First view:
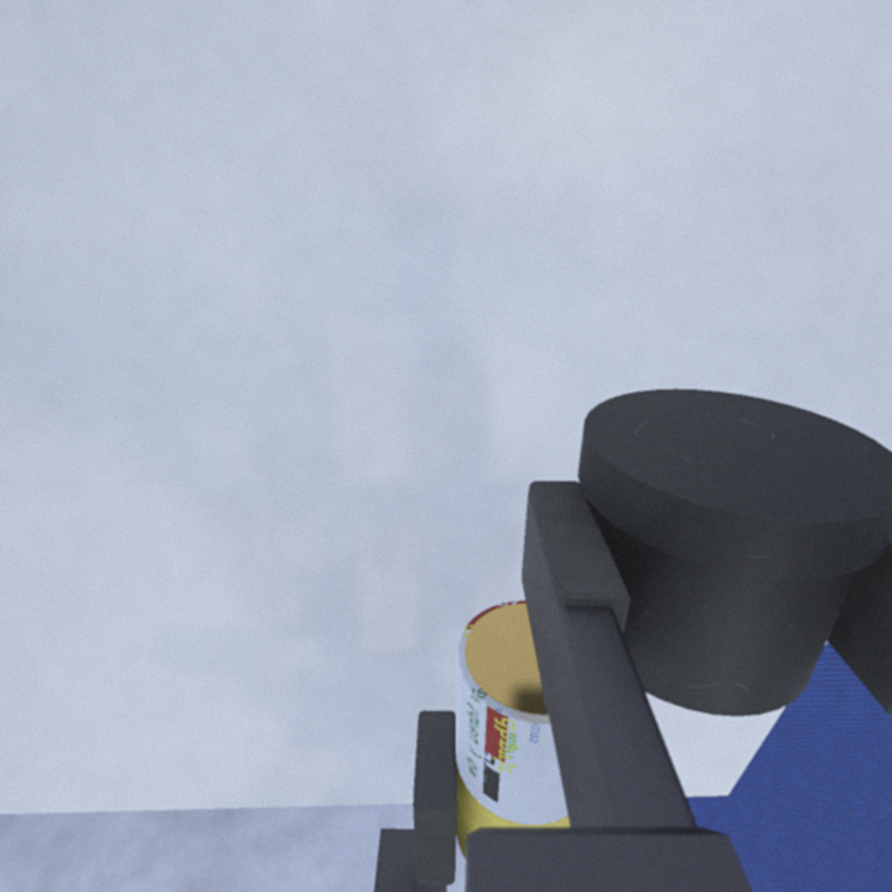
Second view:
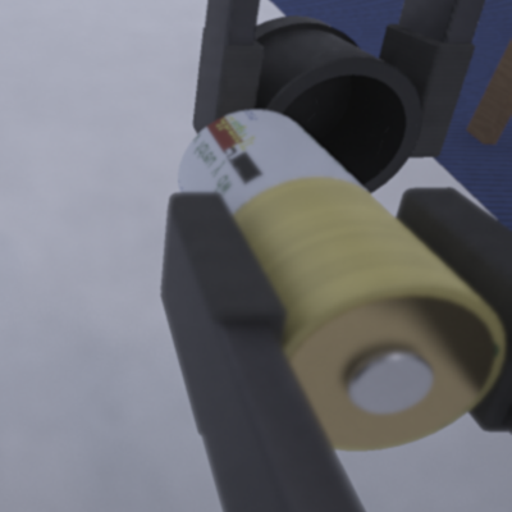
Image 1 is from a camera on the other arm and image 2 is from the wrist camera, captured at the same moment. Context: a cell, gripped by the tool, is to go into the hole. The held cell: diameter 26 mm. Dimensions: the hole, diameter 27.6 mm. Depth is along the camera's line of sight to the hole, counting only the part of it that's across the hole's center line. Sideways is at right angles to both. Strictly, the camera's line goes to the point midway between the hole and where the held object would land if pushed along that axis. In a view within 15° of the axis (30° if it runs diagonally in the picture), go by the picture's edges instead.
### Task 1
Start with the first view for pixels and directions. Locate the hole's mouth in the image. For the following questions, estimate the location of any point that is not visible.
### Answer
[683, 619]

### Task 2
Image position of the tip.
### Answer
[533, 652]

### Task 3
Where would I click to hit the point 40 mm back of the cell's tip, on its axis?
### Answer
[519, 795]

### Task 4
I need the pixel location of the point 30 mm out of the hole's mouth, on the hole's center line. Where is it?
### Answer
[650, 743]

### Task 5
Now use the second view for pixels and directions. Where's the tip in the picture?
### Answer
[244, 171]

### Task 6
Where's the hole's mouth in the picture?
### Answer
[337, 138]

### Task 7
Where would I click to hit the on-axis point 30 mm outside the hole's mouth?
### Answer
[426, 215]

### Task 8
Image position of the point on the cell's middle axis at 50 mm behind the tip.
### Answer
[386, 377]

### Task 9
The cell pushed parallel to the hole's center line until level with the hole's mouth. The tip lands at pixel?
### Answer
[229, 149]

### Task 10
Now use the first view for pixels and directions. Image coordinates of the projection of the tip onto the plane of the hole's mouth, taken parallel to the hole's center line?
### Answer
[538, 608]

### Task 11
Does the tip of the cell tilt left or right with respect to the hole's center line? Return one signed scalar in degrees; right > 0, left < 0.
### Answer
0

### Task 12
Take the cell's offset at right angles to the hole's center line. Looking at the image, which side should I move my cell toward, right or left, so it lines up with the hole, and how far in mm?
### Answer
Right, 21.6 mm
